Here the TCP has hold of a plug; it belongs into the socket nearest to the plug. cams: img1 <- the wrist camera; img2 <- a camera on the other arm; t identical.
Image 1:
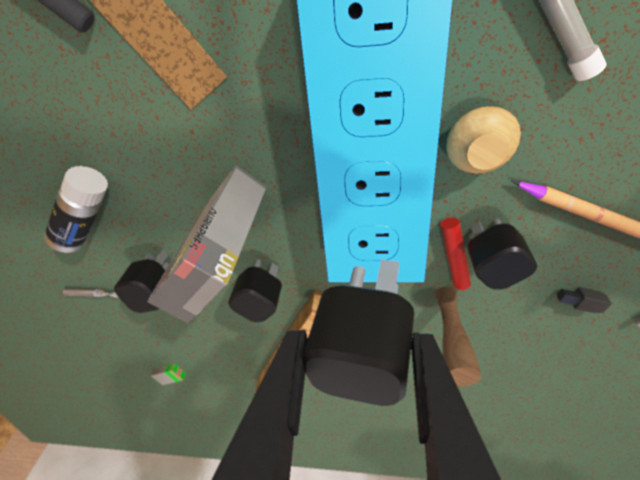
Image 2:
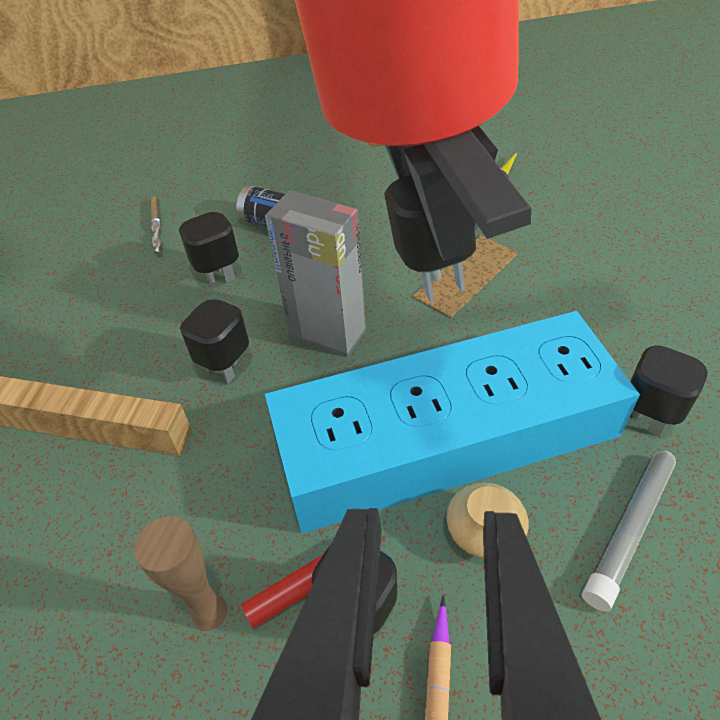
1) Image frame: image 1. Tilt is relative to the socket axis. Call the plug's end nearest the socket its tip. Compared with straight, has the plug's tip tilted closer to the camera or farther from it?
Closer to the camera.
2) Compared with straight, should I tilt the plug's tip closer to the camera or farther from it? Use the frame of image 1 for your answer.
Farther from the camera.
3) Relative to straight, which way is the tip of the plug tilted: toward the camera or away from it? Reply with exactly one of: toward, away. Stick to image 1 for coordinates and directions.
toward
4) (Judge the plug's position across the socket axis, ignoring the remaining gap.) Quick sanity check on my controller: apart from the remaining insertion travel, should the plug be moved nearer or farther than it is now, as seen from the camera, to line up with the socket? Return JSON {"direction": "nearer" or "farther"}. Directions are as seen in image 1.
{"direction": "farther"}
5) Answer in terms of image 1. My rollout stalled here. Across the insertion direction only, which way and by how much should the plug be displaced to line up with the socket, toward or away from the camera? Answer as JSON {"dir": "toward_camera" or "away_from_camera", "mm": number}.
{"dir": "away_from_camera", "mm": 6.7}
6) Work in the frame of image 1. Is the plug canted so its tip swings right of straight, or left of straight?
Right
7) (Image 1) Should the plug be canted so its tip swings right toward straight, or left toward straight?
Left
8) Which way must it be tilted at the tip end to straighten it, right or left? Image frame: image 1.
left
